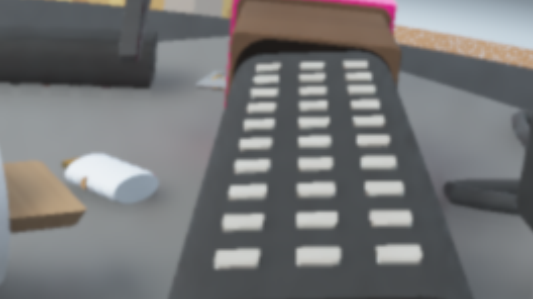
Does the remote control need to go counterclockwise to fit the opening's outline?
No

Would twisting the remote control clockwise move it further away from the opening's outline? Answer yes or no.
No
